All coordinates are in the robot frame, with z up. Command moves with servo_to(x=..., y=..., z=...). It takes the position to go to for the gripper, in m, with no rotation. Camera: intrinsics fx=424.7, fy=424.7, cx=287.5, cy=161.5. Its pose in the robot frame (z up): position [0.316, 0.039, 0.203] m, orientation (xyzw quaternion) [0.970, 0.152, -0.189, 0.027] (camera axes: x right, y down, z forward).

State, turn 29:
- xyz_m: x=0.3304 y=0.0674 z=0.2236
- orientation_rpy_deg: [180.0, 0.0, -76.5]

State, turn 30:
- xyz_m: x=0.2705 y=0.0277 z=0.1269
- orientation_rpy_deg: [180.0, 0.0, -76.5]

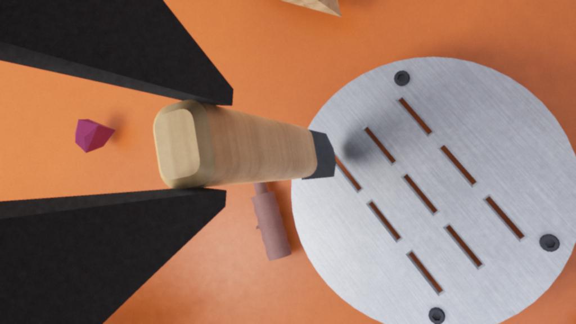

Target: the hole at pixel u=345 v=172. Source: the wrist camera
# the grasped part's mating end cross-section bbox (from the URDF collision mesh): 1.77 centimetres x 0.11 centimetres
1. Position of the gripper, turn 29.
x=0.3304 y=0.0674 z=0.2236
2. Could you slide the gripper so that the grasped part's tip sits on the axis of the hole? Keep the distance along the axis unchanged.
servo_to(x=0.2765, y=0.0221, z=0.1269)
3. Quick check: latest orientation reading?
[180.0, 0.0, -76.5]
